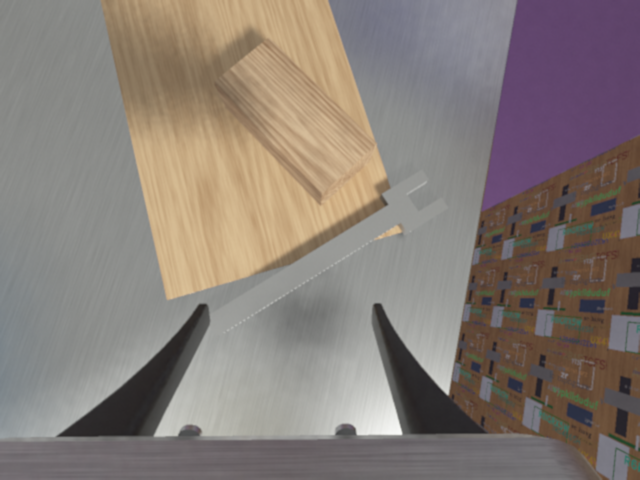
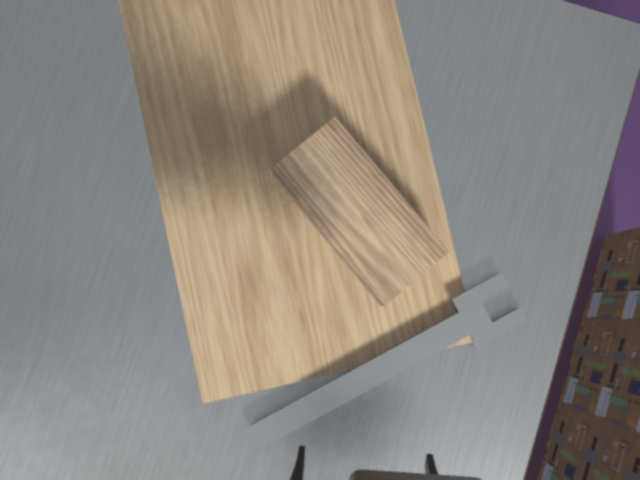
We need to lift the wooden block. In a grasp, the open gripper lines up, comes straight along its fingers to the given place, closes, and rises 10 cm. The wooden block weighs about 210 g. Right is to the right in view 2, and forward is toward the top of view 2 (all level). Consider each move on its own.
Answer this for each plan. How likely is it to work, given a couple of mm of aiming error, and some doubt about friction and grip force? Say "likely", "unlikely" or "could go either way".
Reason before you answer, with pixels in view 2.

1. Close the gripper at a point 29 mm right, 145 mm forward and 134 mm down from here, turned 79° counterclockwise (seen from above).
Open fingertips: (380, 275) and (402, 188)
Their height above the table: 22 mm
Way in: a finger hits the wooden block at (403, 280).
Answer: unlikely

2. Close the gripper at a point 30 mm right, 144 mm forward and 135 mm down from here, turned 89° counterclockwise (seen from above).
Open fingertips: (389, 276) and (396, 187)
Their height above the table: 21 mm
Way in: a finger hits the wooden block at (412, 278).
Answer: unlikely

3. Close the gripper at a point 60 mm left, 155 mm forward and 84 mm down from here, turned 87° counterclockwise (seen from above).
Open fingertips: (267, 259) and (279, 162)
Their height above the table: 72 mm
Way in: clear.
Between the pads: nothing. They close 56 mm to the side of it.
Answer: unlikely

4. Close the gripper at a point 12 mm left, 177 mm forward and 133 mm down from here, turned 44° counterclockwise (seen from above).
Open fingertips: (304, 219) and (372, 161)
Their height above the table: 23 mm
Way in: clear.
The fingers overlap it by 24 mm from their tips.
Width at the pads: 63 mm
Once gripped, the pads press on it head-on.
Weight: about 210 g
Center of mass: (358, 213)
The pads can hold that.
Answer: likely
